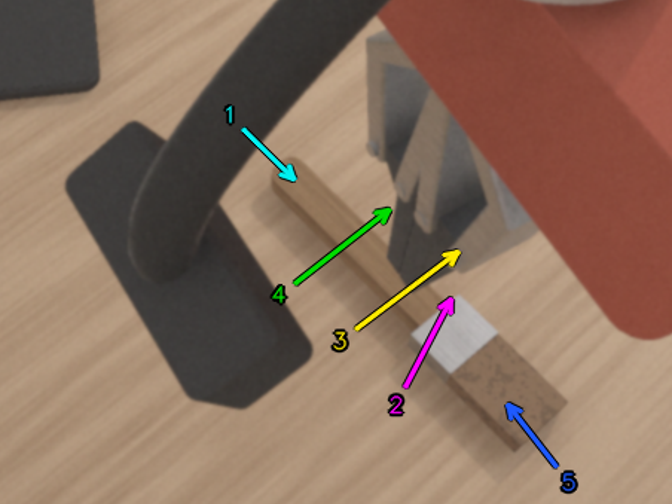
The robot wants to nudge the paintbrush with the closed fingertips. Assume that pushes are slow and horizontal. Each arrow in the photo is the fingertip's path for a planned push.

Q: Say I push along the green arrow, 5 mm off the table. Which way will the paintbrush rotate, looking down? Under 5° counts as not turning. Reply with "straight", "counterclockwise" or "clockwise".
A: clockwise
